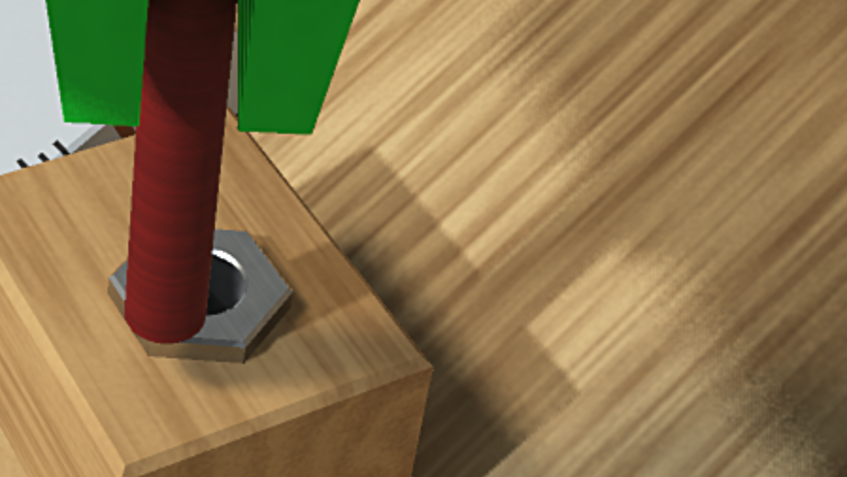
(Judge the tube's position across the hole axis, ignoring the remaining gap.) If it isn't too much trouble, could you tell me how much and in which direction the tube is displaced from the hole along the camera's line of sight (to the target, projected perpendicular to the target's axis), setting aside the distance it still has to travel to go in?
7.6 mm toward the camera
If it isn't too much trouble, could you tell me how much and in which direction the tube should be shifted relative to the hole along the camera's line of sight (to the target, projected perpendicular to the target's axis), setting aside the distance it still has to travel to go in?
7.6 mm away from the camera
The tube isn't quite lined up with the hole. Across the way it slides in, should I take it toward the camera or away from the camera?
away
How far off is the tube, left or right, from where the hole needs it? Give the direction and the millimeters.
2.9 mm left
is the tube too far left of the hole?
yes
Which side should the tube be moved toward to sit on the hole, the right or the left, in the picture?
right
